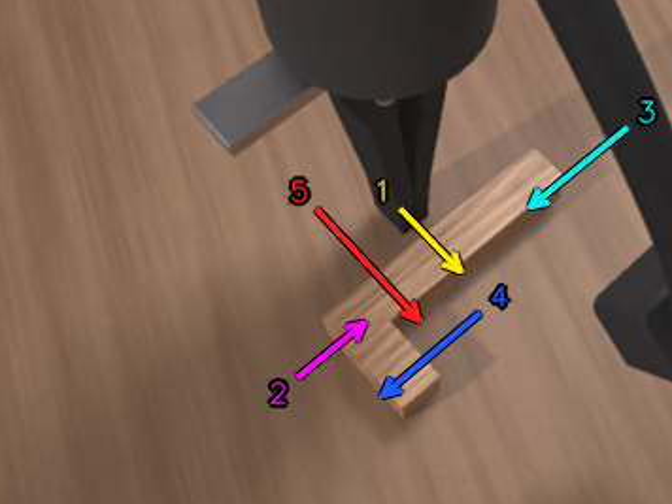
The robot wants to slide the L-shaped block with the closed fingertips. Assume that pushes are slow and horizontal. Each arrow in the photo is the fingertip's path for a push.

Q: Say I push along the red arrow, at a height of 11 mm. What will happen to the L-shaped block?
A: It slides, and turns counterclockwise by about 25° (seen from above).
